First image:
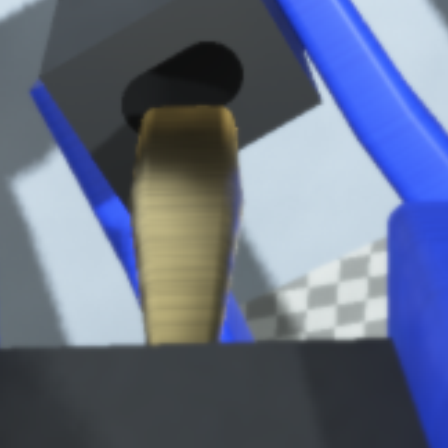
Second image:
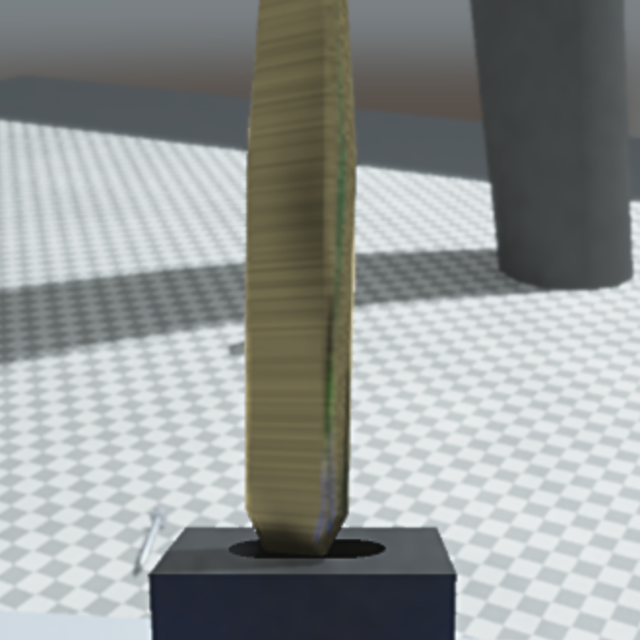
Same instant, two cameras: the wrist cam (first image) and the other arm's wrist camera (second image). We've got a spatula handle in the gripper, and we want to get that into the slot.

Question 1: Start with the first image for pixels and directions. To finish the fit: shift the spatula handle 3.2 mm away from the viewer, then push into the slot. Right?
No. That move goes the wrong way. Swing the spatula handle's tail end 6° away from the viewer, pivoting on its leading end. Roll it 30° anticlockwise, as seen from its tail end. Shift the spatula handle 3.2 mm toward the viewer. Then guide it straight in.
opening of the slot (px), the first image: (182, 90)
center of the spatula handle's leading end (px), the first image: (188, 116)
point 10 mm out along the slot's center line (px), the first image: (184, 118)
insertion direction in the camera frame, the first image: [-0.08, -0.25, 0.97]
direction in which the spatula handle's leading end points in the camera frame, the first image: [-0.04, -0.15, 0.99]
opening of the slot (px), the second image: (307, 548)
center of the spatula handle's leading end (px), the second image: (295, 551)
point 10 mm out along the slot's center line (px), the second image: (306, 448)
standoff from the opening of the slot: 0.4 mm
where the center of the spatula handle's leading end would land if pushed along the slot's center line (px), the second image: (295, 555)
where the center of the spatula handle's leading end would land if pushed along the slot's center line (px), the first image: (188, 115)
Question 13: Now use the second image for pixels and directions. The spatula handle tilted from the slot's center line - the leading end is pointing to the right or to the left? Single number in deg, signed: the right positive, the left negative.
-2
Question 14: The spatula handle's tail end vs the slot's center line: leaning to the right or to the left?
right
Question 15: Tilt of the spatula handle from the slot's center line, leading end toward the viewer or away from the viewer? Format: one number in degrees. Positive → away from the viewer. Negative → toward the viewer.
-6
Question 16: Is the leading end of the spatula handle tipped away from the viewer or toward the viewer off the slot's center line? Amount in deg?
toward, 6°
